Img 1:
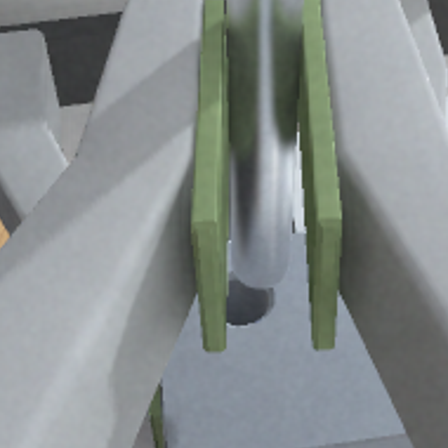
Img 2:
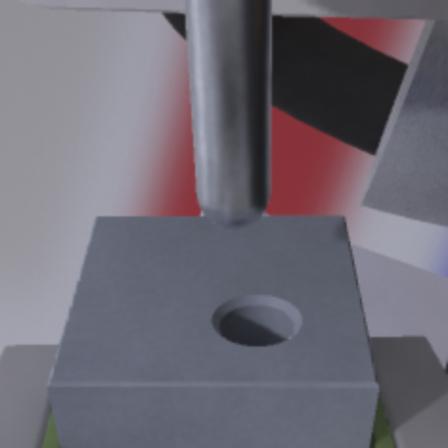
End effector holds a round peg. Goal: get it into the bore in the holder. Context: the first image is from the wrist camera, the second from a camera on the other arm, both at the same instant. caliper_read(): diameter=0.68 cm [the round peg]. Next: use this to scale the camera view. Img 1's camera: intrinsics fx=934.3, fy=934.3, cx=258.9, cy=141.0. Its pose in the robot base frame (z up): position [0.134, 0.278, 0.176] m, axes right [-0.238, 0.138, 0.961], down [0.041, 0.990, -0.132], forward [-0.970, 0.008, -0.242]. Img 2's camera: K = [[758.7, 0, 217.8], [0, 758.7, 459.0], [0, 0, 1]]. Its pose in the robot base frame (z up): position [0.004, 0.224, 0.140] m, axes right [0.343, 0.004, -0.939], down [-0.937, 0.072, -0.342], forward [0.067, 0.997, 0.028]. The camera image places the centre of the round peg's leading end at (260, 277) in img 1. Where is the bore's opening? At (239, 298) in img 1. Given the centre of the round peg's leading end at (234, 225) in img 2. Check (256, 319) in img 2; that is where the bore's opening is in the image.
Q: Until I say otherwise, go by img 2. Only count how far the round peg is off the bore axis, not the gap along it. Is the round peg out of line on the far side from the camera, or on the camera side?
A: On the far side from the camera, 3.9 mm.

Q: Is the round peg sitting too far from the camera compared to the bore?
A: Yes

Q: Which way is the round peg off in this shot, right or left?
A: It's off to the left.

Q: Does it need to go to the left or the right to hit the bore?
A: right

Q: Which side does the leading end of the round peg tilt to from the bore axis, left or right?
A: Right

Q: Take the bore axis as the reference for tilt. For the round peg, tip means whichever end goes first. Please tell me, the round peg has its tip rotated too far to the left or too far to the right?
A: Too far to the right.
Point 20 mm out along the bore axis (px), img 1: (233, 181)
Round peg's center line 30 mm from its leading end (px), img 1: (263, 72)
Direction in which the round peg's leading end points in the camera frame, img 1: [-0.01, 0.74, 0.67]
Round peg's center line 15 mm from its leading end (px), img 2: (229, 52)
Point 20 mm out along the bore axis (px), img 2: (261, 109)
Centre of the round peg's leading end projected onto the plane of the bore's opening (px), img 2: (234, 297)
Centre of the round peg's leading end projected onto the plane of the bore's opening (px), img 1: (261, 320)
